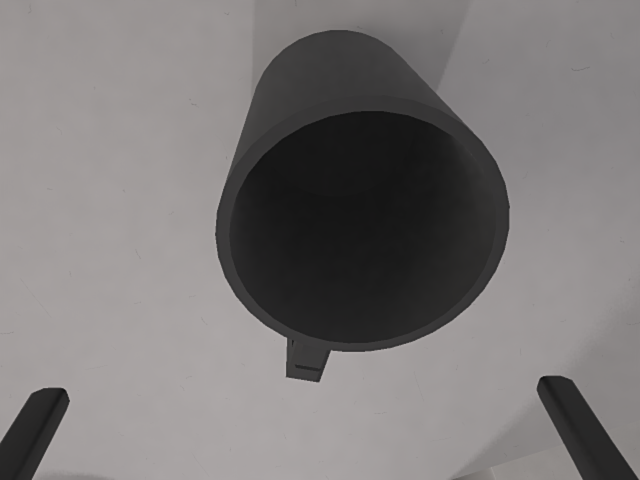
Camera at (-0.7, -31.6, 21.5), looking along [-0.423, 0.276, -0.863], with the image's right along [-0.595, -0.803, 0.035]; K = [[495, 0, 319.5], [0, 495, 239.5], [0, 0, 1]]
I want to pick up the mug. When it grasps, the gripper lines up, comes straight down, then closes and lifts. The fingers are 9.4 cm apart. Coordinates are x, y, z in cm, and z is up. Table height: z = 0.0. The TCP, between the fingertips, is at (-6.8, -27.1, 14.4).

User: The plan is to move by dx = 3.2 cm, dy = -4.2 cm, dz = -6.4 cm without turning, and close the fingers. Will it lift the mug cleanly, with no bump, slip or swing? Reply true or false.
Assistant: false

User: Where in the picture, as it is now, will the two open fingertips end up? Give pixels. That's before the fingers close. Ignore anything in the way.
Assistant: (173, 63) and (532, 62)

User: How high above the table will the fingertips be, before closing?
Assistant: 8.0 cm
